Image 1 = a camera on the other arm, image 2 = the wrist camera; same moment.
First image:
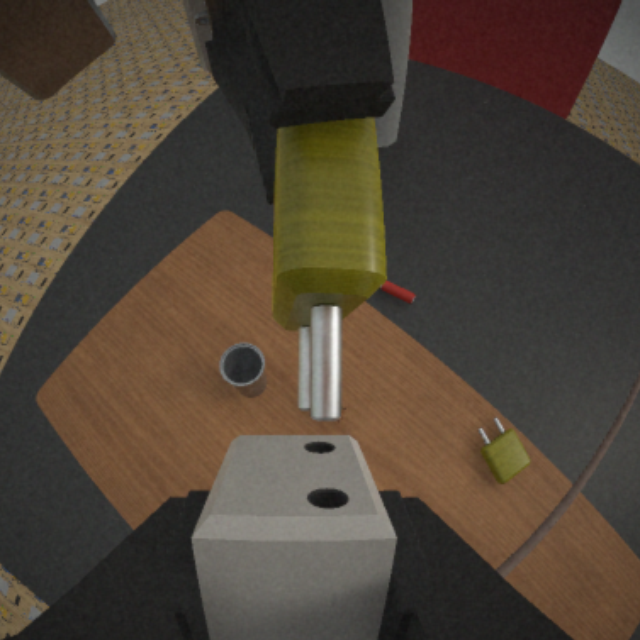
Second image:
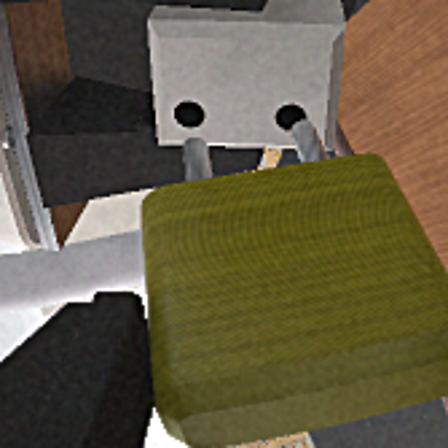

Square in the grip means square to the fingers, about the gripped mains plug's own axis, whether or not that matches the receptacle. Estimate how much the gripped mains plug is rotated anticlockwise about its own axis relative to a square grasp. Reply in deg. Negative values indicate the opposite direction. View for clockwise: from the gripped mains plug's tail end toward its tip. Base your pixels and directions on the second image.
0
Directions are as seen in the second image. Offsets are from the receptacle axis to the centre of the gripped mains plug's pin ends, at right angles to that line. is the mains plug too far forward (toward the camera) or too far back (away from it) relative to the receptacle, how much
too far forward, 1.4 mm
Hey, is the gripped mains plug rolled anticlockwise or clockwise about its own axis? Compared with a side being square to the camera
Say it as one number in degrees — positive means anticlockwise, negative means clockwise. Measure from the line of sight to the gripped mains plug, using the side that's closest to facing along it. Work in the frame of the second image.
-9
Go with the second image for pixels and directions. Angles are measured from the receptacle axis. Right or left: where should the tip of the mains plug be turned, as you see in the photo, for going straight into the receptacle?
right
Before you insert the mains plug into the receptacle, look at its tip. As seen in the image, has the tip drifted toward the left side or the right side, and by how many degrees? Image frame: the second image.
The left side, 13 degrees
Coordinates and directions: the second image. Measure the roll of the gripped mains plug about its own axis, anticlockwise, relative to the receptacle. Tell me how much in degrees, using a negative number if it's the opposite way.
+4
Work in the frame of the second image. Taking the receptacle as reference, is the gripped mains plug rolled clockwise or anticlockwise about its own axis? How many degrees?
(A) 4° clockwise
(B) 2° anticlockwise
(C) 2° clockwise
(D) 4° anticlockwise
D
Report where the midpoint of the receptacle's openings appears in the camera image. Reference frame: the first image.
[323, 469]
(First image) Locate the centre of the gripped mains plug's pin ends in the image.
[316, 414]
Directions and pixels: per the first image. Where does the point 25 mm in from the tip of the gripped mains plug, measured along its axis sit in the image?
[316, 262]
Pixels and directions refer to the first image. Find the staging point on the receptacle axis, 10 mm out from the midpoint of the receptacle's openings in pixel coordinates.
[325, 410]
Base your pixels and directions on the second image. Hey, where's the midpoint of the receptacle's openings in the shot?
[240, 116]
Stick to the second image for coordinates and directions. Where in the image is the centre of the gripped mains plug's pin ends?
[248, 137]
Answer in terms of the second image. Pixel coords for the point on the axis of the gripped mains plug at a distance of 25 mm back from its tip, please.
[278, 237]
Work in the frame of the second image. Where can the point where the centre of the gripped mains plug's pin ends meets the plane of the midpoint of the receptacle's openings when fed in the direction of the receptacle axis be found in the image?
[251, 110]
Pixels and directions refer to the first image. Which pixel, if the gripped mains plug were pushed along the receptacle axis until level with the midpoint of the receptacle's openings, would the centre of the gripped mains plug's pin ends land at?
[315, 463]
